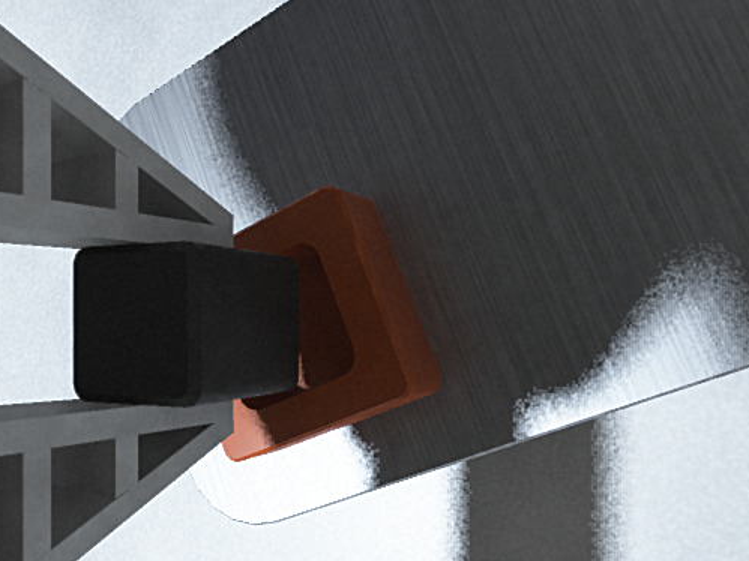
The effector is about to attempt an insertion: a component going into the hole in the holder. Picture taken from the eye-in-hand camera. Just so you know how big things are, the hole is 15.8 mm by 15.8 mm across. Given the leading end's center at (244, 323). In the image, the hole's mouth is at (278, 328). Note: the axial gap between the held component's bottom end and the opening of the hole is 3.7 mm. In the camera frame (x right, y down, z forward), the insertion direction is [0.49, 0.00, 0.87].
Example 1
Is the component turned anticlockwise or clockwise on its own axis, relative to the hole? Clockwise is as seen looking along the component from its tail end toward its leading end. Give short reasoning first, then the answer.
Across its leading end, its midline runs from (244, 266) to (244, 380)
Matched to the hole, that would run from (226, 271) to (263, 377)
So it's rolled about 22° clockwise
=> clockwise
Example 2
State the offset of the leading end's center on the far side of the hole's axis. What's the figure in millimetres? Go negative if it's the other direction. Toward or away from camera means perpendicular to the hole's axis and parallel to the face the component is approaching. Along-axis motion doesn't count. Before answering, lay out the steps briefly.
Leading end at (244, 323), hole at (278, 328)
Gap along the axis ≈ 3.7 mm
Pushed straight in, it lands at (261, 323)
Its miss has a component of 16.8 px further from the camera
Scale that way ≈ 7.56 px/mm
Offset = 16.8 / 7.56 = 2.2 mm
=> 2.2
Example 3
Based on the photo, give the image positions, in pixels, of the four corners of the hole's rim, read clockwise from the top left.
(203, 291), (312, 236), (361, 368), (245, 415)
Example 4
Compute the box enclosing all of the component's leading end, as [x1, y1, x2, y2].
[196, 264, 295, 382]
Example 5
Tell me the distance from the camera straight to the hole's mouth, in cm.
9.4 cm
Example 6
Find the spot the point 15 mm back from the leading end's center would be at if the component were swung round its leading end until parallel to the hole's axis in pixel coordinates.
(162, 323)
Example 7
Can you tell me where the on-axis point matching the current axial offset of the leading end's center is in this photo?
(261, 328)
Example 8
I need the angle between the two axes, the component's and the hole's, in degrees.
1
